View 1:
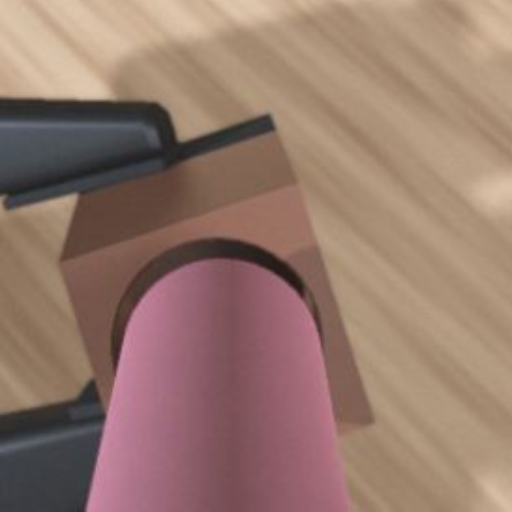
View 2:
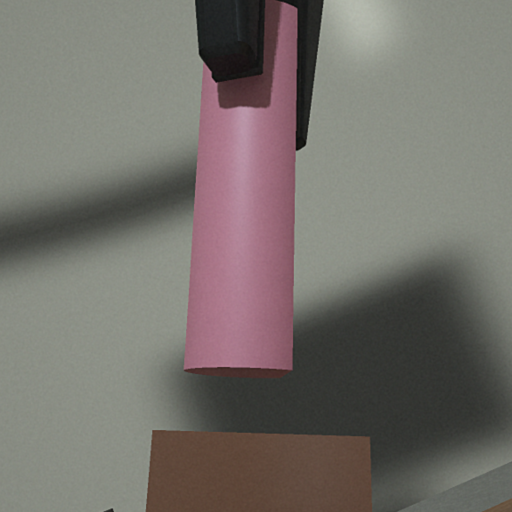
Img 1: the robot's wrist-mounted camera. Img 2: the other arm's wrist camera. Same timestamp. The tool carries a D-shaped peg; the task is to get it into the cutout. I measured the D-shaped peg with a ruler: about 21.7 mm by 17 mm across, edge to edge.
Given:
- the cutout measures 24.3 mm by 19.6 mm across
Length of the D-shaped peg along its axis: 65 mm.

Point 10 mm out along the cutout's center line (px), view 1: (220, 379)
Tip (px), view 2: (248, 373)
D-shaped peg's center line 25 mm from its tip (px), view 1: (219, 477)
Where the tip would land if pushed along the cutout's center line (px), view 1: (218, 324)
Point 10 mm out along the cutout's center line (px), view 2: (261, 373)
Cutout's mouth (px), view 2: (260, 436)
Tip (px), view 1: (221, 358)
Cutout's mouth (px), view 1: (217, 343)
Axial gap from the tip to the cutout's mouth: 10.1 mm

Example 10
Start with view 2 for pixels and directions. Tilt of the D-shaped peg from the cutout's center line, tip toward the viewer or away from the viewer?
Away

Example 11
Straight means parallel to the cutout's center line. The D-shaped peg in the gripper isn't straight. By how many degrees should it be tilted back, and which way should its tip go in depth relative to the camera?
3°, tip toward the camera
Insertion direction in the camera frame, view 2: [-0.03, 0.95, -0.31]
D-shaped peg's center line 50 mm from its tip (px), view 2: (257, 106)

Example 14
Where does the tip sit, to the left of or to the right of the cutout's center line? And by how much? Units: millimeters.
Left, 2.1 mm

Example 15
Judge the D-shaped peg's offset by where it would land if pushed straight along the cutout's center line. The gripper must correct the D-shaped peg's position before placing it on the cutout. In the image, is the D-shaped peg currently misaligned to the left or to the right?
To the left

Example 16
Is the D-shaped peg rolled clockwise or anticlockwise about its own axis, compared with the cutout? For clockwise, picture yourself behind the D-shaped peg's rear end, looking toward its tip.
Anticlockwise

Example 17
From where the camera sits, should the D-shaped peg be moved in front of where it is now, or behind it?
in front

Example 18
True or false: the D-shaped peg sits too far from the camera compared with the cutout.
True
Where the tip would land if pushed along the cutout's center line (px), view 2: (246, 435)

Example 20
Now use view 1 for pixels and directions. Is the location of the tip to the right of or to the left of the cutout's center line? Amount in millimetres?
Right, 0.3 mm
